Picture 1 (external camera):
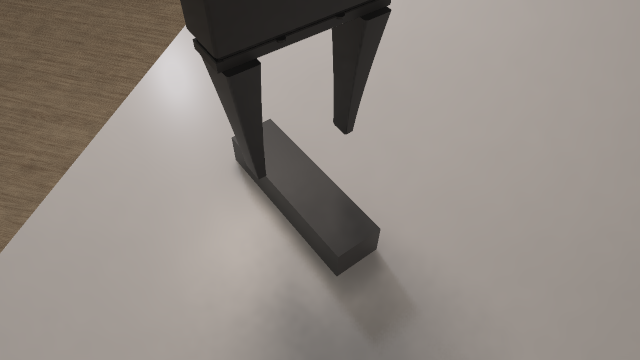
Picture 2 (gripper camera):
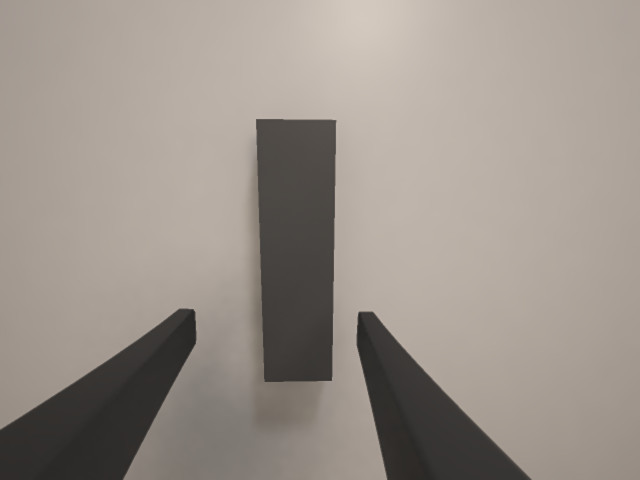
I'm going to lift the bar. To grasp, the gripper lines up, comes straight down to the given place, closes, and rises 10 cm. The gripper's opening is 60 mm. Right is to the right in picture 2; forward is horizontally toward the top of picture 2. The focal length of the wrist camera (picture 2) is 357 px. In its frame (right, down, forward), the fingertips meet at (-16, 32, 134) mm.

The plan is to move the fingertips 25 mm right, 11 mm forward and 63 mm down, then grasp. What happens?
A finger hits the bar on the way in.

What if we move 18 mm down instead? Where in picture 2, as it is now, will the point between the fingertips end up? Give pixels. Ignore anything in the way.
(280, 306)

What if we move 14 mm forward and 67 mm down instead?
(286, 246)

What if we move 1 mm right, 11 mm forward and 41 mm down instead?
(285, 266)

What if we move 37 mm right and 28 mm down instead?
(363, 297)

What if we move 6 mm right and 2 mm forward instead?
(292, 320)

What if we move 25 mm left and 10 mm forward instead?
(209, 302)
